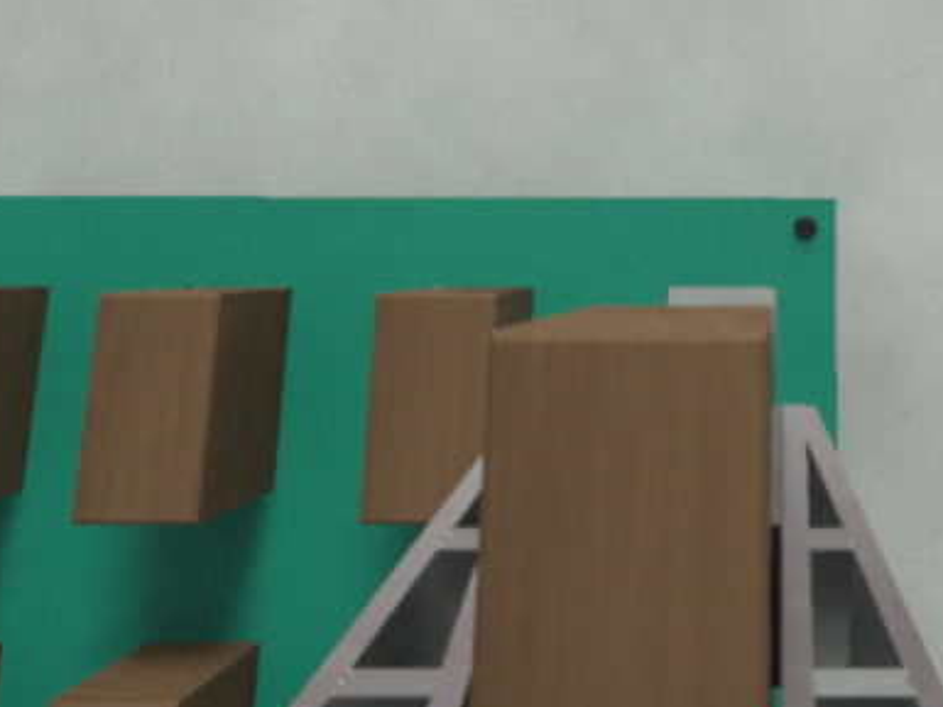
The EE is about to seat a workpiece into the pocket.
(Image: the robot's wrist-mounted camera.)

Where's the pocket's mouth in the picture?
(719, 388)

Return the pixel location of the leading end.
(681, 469)

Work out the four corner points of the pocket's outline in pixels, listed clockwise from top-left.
(665, 287), (775, 288), (774, 492), (660, 492)

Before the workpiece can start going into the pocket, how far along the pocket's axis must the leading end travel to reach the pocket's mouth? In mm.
Unclear when looking along the axis: about 74 to 98 mm. A look from the side would settle it.

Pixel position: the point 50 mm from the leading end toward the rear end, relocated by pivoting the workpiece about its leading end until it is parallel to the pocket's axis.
(623, 597)

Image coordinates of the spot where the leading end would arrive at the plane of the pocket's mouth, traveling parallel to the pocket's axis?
(719, 386)
